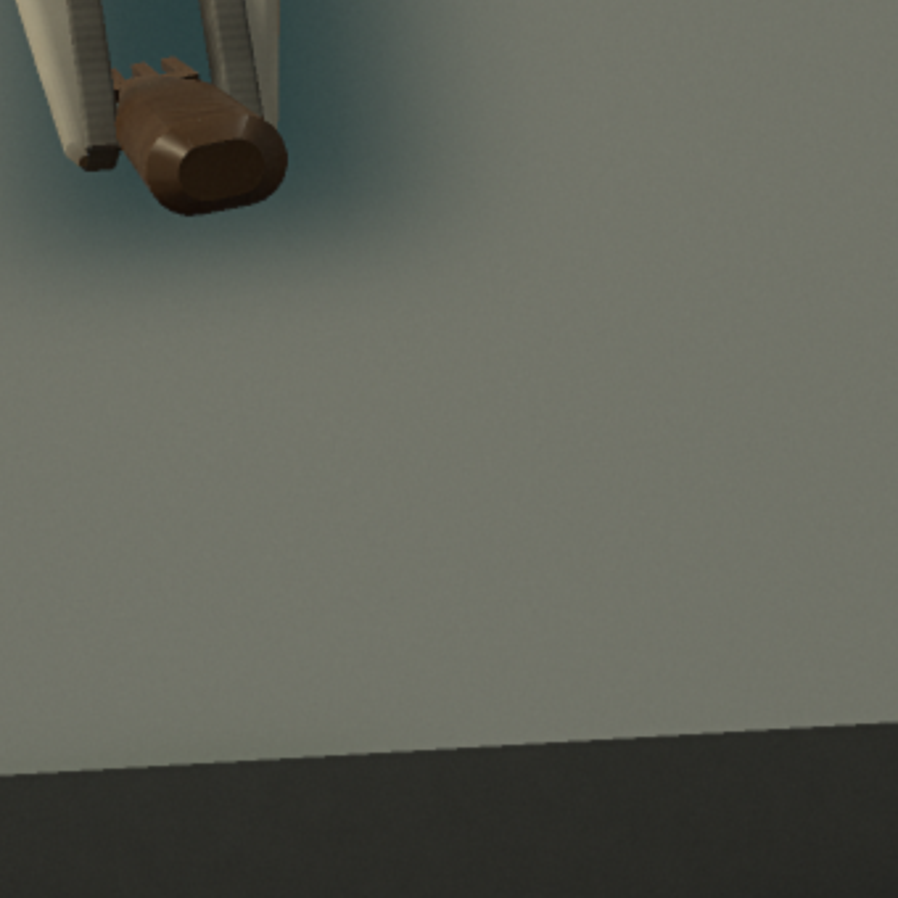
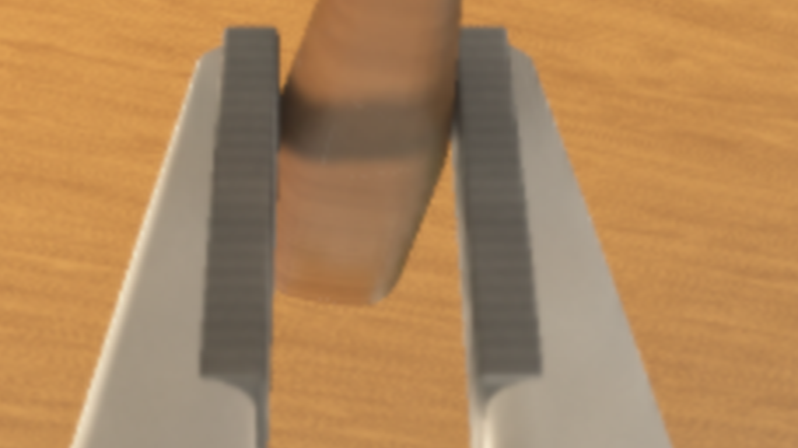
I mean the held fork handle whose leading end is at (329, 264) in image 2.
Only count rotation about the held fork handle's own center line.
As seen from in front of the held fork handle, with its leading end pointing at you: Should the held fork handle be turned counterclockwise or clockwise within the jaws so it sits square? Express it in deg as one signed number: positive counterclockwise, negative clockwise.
-6
